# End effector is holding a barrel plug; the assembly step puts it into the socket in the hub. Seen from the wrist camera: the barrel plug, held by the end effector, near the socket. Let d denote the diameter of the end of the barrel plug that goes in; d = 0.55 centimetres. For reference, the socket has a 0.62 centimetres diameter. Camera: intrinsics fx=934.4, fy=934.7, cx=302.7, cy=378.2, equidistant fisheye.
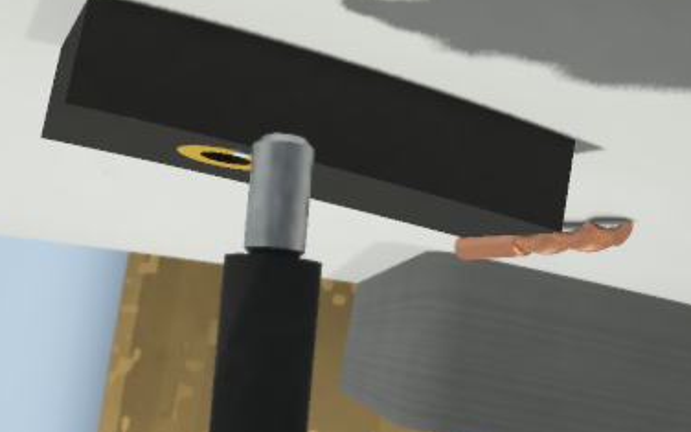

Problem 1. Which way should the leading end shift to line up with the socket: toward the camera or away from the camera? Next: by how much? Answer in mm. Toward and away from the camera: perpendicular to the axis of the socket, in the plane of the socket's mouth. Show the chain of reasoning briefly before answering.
Leading end at (284, 138), socket at (226, 158)
Gap along the axis ≈ 2.0 mm
Pushed straight in, it lands at (288, 117)
Its miss has a component of 50.3 px toward the camera
Scale that way ≈ 1.95 px/mm
Offset = 50.3 / 1.95 = 25.8 mm
=> away, 25.8 mm

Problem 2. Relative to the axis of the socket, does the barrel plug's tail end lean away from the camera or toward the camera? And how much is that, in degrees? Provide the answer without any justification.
toward, 1°

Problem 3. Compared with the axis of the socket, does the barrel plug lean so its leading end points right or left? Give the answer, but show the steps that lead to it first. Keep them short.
Leading end at (284, 138)
20 mm back along its center line: (264, 360)
If it were straight, that would be at (243, 357)
The difference has a component of 20.7 px right
At about 11.29 px/mm, that's 20.7 / 11.29 = 1.8 mm
Its tail end leans asin(1.8 / 20) = 5° that way, so its leading end points left
=> left

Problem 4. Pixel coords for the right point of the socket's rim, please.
(252, 162)

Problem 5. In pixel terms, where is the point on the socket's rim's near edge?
(226, 153)

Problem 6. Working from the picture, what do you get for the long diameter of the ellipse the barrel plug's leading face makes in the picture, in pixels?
43 px

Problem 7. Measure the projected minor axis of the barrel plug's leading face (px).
9 px

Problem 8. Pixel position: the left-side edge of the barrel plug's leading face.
(263, 136)

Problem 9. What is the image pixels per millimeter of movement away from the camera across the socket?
1.5

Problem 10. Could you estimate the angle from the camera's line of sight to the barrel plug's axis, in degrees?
77°

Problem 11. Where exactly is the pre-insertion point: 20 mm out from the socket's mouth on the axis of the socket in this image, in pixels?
(194, 326)

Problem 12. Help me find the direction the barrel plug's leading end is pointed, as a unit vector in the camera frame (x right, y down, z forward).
[0.09, -1.00, -0.03]

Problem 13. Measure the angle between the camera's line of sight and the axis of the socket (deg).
80°

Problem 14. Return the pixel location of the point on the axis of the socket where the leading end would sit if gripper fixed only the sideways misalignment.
(222, 174)

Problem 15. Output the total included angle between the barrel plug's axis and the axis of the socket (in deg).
5°
